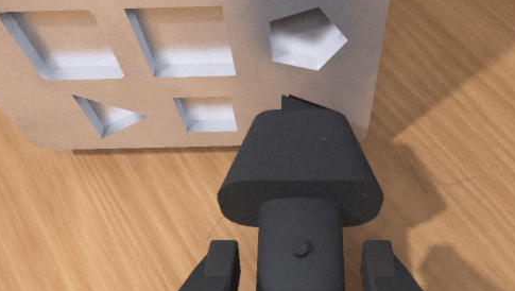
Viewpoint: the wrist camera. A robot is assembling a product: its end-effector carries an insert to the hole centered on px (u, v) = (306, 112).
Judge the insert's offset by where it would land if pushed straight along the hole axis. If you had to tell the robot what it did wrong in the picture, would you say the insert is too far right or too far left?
I'd say it's too far left.
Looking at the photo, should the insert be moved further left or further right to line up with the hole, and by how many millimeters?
Further right, 2 mm
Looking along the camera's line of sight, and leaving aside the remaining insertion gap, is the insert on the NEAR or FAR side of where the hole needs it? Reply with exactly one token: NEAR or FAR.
NEAR
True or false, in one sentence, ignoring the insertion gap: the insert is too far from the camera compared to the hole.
False, it is not too far from the camera.
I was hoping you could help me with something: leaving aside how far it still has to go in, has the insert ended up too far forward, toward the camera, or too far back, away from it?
forward
